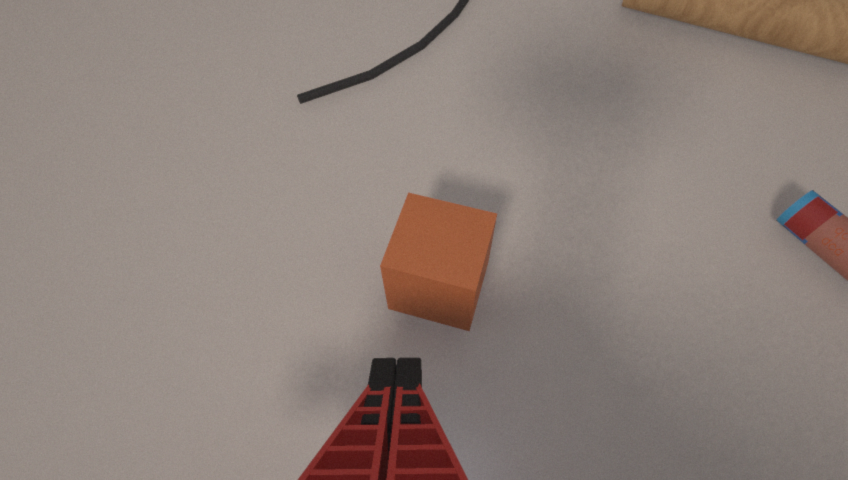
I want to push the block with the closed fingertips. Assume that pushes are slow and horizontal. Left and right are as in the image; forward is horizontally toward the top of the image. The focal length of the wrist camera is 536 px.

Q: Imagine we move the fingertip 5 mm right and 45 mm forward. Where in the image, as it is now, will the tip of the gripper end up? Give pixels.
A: (415, 254)

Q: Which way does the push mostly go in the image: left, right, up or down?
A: up

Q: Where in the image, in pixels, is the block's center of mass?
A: (439, 263)

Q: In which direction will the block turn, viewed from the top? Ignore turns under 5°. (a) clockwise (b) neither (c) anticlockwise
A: a

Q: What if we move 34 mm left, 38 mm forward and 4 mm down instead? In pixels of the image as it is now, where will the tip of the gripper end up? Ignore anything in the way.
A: (302, 279)

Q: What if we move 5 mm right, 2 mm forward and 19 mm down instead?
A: (416, 395)

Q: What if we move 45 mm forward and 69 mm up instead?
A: (385, 107)
